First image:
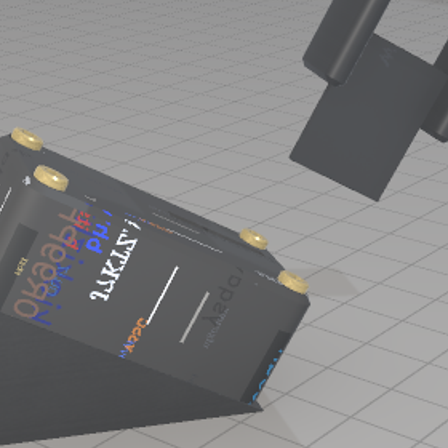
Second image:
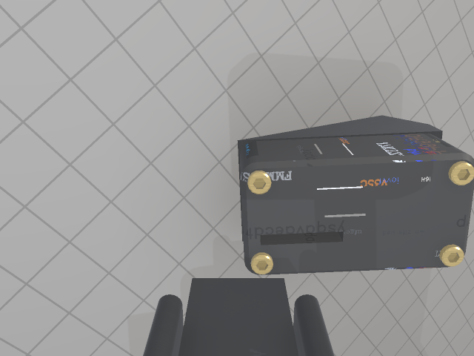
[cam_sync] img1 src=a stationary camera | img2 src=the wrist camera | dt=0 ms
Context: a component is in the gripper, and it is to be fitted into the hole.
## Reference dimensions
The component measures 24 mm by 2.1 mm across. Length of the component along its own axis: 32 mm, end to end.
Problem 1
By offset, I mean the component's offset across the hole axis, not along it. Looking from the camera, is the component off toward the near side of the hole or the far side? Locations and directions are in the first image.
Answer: Far side

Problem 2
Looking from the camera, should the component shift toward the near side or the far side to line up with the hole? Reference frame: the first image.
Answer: Near side

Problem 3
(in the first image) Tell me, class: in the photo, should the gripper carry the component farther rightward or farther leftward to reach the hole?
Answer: It should carry it farther leftward.
